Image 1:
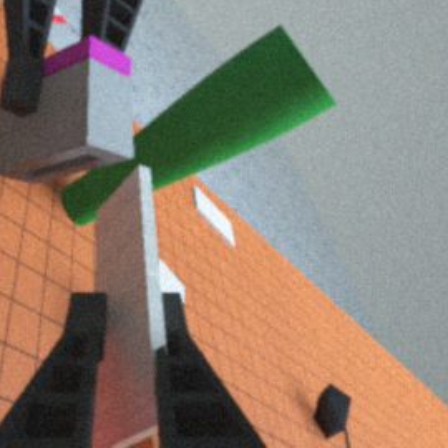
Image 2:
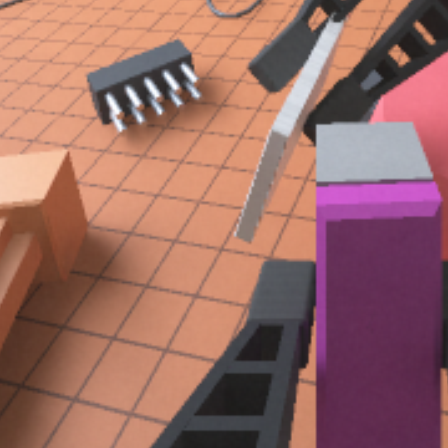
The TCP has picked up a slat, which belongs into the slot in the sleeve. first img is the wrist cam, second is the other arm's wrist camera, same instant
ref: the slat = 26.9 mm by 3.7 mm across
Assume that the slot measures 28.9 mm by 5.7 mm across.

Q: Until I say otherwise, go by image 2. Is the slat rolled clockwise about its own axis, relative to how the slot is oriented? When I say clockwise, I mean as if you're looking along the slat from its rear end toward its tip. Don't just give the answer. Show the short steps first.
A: Across its tip, its midline runs from [251, 184] to [269, 192]
Matched to the slot, that would run from [251, 187] to [269, 189]
So it's rolled about 19° counterclockwise
=> no
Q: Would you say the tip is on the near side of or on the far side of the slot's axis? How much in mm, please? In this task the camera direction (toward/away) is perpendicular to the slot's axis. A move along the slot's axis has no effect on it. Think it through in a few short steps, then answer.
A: Image 2: tip at [260, 188], slot at [364, 231]
Image 1: tip at [121, 190], slot at [58, 166]
Let g be the gap along the axis, d the offset away from image 2's camera, and s the offset to the right in image 2
s ≈ -19.8 mm
In image 2 it looks 10.3 mm out along the axis: 0.47 g - 0.87 d - 0.13 s = 10.3
In image 1 it looks 6.5 mm out along the axis: 0.96 g + 0.21 d - 0.17 s = 6.5
Solving: g = 4.7 mm, d = -6.4 mm
=> near side, 6.4 mm
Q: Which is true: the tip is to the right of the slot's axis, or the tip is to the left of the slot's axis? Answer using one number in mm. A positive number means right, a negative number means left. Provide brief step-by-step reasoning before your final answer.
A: Tip at [260, 188], slot at [364, 231]
Gap along the axis ≈ 4.6 mm
Pushed straight in, it lands at [258, 199]
Its miss has a component of 107.1 px left
Scale that way ≈ 5.41 px/mm
Offset = 107.1 / 5.41 = 19.8 mm
=> -19.8
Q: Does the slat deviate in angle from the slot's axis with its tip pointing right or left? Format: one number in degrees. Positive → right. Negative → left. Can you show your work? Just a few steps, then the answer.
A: Tip at [260, 188]
50 mm back along its center line: [324, 57]
If it were straight, that would be at [276, 101]
The difference has a component of 47.7 px right
At about 3.83 px/mm, that's 47.7 / 3.83 = 12.5 mm
Its rear end leans asin(12.5 / 50) = 14° that way, so its tip points left
=> -14
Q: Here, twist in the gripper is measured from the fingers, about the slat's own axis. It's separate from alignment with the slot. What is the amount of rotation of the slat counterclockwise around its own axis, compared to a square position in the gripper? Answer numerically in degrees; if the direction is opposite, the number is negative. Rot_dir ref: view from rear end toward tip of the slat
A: -29
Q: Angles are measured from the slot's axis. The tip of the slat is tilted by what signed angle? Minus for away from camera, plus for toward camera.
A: -15°
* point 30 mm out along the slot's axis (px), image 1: [51, 285]
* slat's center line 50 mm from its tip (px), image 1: [128, 392]
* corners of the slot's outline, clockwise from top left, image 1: [18, 174], [87, 154], [102, 158], [33, 178]
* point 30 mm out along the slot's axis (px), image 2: [355, 164]
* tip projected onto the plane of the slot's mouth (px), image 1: [121, 175]
